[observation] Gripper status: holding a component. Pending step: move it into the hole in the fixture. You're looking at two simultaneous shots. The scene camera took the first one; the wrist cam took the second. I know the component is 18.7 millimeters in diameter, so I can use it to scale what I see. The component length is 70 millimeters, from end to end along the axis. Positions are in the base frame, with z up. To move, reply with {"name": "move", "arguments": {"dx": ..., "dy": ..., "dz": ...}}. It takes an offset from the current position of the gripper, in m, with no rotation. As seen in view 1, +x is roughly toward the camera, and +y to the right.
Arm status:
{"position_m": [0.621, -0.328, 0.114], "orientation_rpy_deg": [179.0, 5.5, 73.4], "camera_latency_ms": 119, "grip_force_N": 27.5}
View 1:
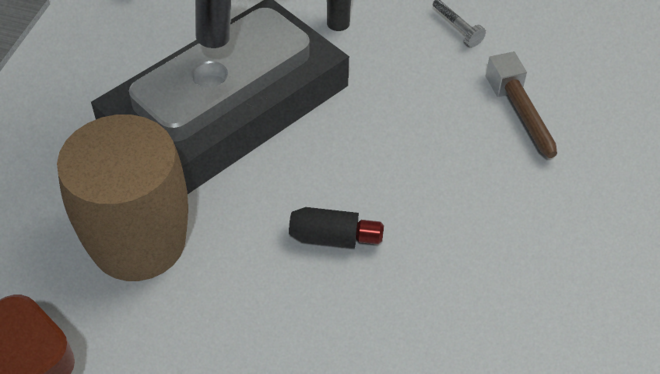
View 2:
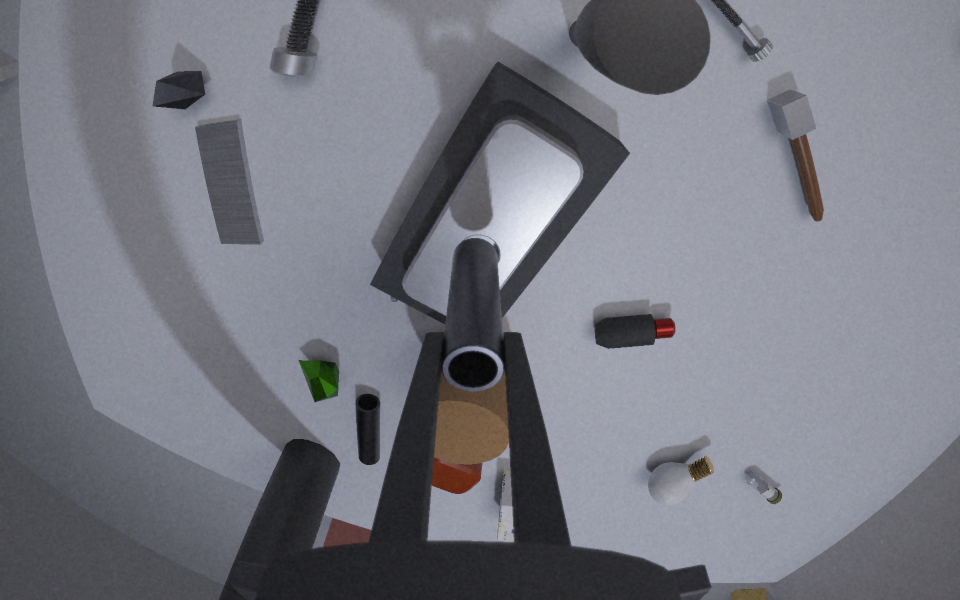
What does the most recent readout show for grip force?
27.5 N
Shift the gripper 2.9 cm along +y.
{"name": "move", "arguments": {"dx": 0.000, "dy": 0.029, "dz": 0.000}}
